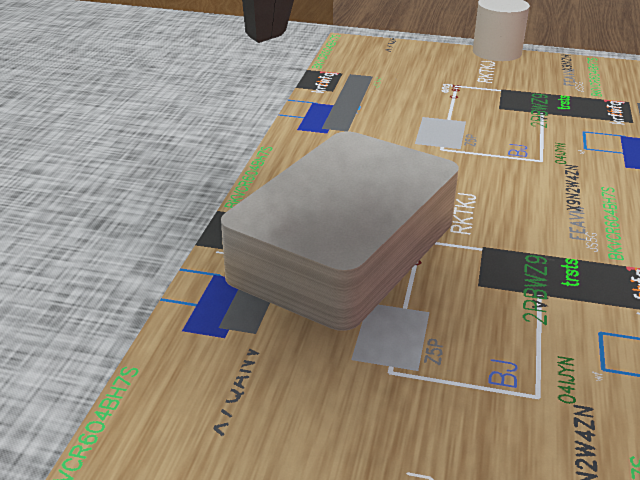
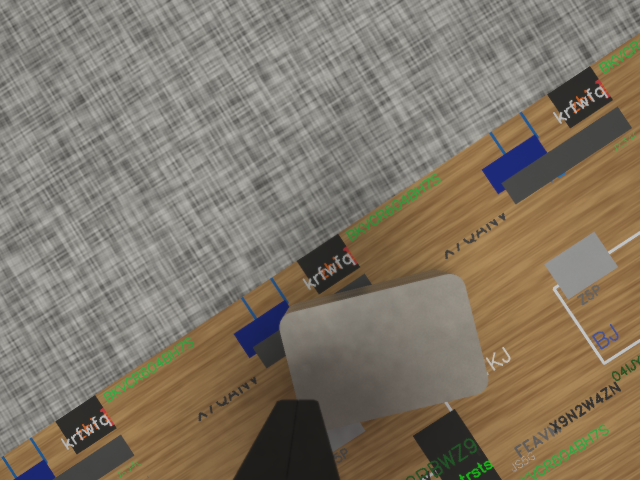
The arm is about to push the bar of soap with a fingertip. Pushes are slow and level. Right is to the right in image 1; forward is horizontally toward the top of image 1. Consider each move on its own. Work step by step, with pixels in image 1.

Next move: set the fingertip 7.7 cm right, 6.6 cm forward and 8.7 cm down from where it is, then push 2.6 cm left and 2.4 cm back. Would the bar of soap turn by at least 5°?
Center of mass: (345, 220)
Path: (454, 176) to (400, 203)
Looking along the push, its line passes 0.1 cm right of the center of mass.
That leaves almost no lever to turn it.
Answer: No.

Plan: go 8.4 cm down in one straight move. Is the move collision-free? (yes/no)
Path of the gripper's tip: (265, 36) to (272, 256)
Height above the table: 9.4 cm to 1.0 cm
After 6.7 cm, a finger hits the bar of soap at (275, 222).
Answer: no

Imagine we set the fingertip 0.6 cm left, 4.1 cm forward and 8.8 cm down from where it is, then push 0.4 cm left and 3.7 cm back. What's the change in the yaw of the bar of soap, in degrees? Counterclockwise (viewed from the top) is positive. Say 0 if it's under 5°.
Center of mass: (345, 220)
Path: (262, 207) to (247, 259)
Looking along the push, its line passes 3.5 cm right of the center of mass.
Pushing on the right turns it counterclockwise.
Answer: 15

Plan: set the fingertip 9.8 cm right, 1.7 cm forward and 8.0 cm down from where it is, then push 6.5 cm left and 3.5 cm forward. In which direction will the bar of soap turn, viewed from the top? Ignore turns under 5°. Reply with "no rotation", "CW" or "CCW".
Center of mass: (345, 220)
Path: (528, 224) to (357, 178)
Looking along the push, its line passes 3.0 cm right of the center of mass.
Pushing on the right turns it counterclockwise.
Answer: CCW

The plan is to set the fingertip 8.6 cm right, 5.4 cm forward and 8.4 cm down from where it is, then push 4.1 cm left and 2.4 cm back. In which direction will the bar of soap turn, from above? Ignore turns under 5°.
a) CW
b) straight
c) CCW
Center of mass: (345, 220)
Path: (480, 184) to (388, 213)
The line of the push goes through the center of mass.
That leaves almost no lever to turn it.
Answer: b
